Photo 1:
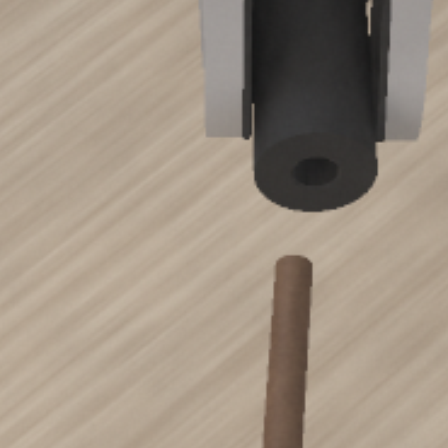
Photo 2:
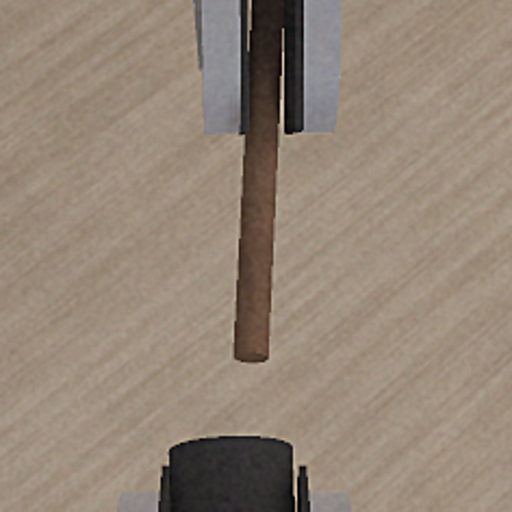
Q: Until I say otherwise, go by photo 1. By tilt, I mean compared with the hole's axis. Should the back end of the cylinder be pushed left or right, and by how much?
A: Right, 4.7°

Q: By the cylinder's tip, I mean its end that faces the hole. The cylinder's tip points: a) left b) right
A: b

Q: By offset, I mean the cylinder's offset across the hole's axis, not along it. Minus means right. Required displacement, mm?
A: -3.0 mm

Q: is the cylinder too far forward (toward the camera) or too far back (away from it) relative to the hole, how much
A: too far back, 1.6 mm

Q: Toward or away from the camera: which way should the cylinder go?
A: Toward the camera
